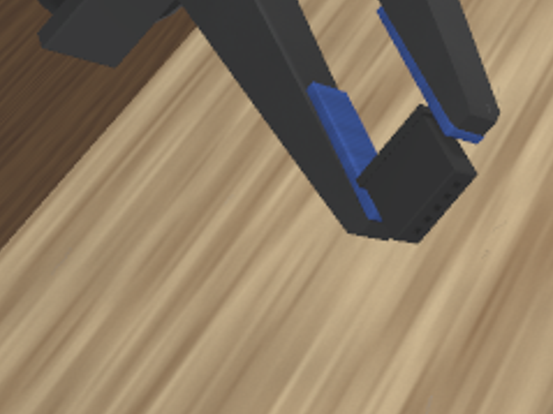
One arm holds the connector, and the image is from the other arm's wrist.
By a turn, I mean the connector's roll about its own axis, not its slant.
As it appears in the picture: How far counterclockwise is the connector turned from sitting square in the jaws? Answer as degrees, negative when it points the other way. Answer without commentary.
2

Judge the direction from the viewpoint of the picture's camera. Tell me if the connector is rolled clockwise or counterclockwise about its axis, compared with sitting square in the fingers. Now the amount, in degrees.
Counterclockwise, 2°

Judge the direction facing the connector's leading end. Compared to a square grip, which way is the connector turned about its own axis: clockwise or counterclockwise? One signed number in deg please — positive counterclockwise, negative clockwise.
2
